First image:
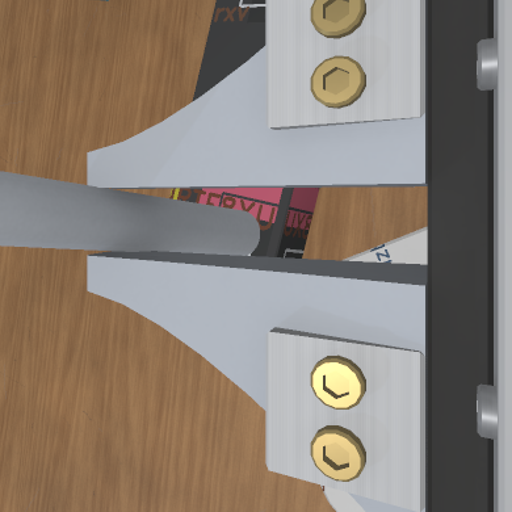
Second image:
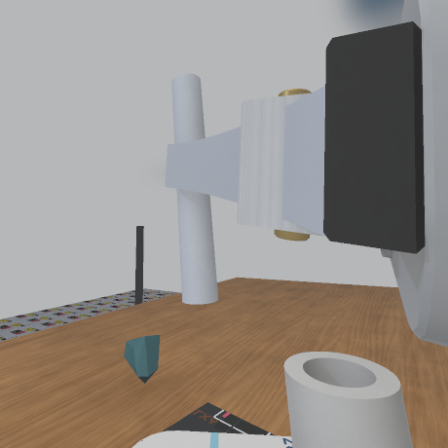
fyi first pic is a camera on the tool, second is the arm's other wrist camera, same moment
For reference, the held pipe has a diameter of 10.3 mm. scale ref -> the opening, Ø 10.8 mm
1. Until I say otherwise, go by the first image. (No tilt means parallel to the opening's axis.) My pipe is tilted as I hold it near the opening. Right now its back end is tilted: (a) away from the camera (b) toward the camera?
a
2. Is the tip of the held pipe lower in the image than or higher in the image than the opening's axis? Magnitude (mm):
19.8 mm higher
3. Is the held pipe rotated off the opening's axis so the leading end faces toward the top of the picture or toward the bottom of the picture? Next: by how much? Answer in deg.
1° up
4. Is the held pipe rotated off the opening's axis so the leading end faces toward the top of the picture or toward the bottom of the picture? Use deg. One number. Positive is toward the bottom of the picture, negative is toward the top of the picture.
-1
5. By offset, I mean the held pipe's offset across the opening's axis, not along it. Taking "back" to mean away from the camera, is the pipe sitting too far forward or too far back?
too far back
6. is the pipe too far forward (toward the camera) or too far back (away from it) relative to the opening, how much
too far back, 34.4 mm
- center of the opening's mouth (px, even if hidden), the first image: (428, 339)
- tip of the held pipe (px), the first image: (238, 233)
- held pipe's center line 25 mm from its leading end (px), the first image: (168, 226)
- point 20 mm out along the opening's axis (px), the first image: (395, 348)
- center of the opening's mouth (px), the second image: (337, 371)
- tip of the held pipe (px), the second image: (200, 300)
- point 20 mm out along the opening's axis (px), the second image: (318, 244)
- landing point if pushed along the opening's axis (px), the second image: (200, 318)
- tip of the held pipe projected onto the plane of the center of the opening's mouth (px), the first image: (249, 235)
